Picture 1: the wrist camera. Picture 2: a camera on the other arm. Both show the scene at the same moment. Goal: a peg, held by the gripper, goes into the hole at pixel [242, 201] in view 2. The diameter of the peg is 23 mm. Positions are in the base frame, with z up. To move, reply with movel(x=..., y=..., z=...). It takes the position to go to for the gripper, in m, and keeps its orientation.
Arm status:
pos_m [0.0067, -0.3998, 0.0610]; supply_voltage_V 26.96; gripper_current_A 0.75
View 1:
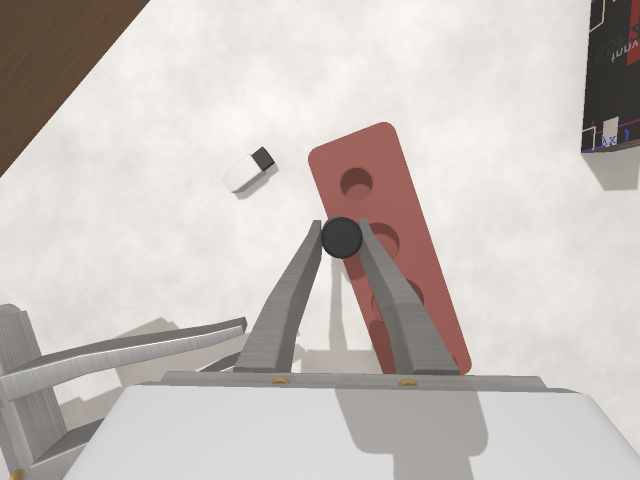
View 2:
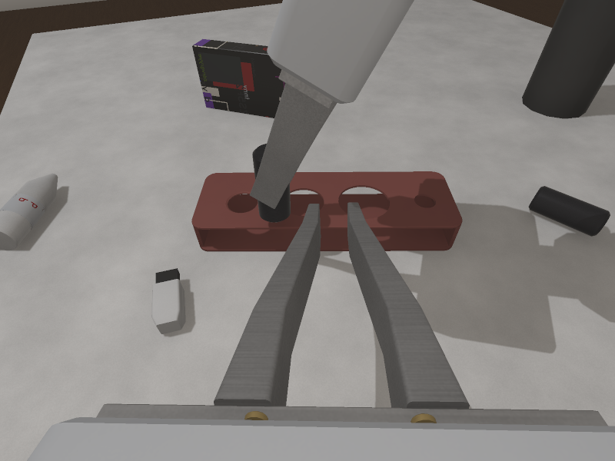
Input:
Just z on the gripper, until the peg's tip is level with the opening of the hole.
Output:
movel(x=0.0067, y=-0.3998, z=0.0509)
